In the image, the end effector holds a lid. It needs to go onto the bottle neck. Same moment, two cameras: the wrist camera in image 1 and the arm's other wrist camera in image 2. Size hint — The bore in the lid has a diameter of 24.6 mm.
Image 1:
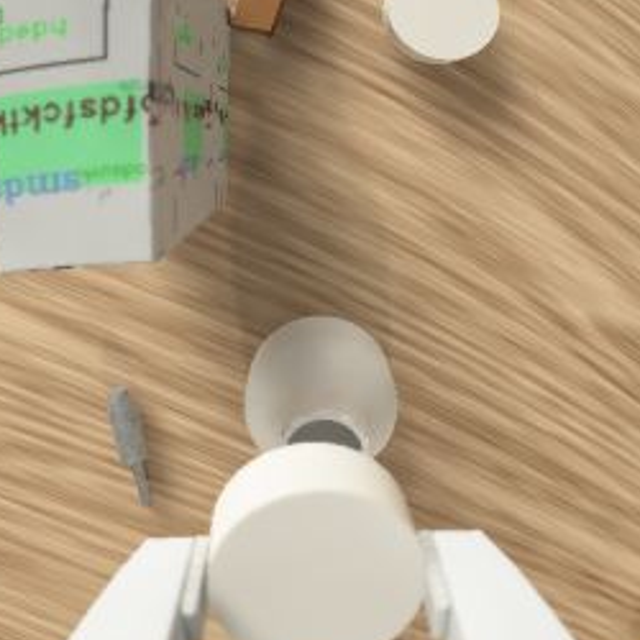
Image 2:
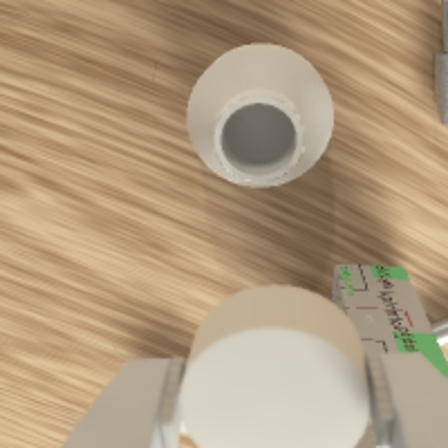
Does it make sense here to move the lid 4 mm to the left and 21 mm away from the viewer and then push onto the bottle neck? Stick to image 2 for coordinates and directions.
No. That move goes the wrong way. Swing the lid's tail end 3° to the right, pivoting on its leading end. Move the lid 4 mm to the left and 21 mm toward the viewer. Then slide it straight on.
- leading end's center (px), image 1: [311, 531]
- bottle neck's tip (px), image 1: [323, 455]
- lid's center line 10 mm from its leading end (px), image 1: [316, 572]
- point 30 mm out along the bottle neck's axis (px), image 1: [327, 520]
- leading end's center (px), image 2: [277, 360]
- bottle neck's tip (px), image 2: [258, 139]
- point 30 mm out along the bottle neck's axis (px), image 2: [256, 171]
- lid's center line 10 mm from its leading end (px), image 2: [274, 397]
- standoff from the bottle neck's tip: 67 mm
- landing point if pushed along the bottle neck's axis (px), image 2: [273, 219]
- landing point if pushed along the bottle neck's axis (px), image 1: [308, 371]

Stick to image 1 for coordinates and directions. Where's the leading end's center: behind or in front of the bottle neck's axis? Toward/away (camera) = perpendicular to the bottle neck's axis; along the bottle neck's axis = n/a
in front
